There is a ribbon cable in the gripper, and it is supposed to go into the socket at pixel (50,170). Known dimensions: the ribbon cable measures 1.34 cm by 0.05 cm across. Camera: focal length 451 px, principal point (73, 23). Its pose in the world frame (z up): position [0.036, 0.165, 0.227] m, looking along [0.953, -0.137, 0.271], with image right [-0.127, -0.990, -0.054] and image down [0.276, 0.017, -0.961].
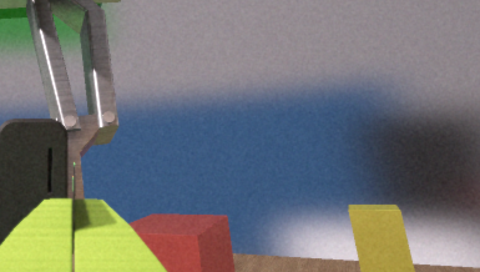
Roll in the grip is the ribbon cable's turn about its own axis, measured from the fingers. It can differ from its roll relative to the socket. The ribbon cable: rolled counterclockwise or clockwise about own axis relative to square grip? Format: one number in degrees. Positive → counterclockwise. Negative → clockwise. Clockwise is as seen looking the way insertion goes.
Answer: -1
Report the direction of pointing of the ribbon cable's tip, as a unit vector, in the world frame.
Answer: [0.99, -0.13, 0.06]
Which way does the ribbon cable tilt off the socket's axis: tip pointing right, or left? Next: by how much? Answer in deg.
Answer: Right, 7°
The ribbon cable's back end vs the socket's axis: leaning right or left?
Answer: Left
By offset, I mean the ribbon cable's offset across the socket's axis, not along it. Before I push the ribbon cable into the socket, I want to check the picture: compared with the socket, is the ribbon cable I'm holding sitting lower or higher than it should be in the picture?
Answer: lower
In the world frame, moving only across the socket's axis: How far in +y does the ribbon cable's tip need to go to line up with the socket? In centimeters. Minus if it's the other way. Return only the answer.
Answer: 0.71
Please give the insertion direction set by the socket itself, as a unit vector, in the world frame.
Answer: [1.00, 0.00, 0.06]
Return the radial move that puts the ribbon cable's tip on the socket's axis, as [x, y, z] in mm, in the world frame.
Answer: [-0.2, 7.1, 3.9]
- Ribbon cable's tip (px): (73, 183)
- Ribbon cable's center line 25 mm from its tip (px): (73, 195)
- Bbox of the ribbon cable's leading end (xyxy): [72, 161, 75, 204]
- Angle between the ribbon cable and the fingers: 12°
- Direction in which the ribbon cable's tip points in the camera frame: [0.00, 0.21, 0.98]
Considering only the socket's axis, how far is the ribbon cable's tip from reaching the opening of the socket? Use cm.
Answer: Can't tell exactly when looking along the axis: roughly 0.00 to 1.40 cm. A side view would settle it.
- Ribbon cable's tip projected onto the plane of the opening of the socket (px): (71, 181)
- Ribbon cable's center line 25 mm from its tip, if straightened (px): (85, 194)
